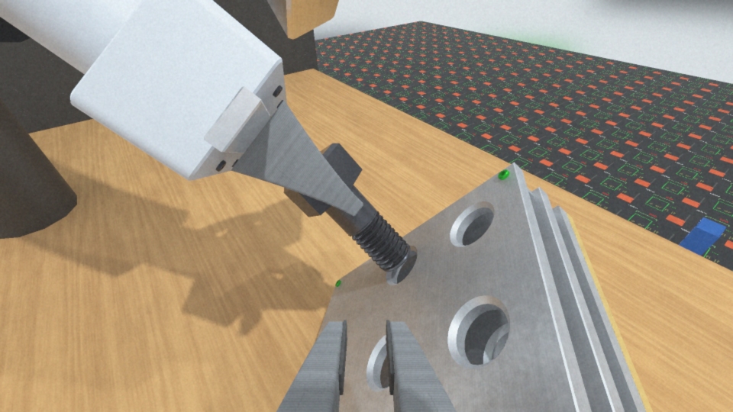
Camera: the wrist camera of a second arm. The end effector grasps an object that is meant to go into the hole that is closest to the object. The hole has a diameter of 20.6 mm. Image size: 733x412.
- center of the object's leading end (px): (396, 258)
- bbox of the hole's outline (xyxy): [388, 248, 414, 281]
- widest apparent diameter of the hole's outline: 38 px
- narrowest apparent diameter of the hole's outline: 18 px
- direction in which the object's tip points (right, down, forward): [0.65, 0.70, 0.29]
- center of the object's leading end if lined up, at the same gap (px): (395, 260)
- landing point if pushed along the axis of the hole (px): (402, 262)
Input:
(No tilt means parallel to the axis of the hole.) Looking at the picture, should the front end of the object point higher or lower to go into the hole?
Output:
higher
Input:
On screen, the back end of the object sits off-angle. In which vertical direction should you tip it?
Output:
Down
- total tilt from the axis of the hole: 10 degrees
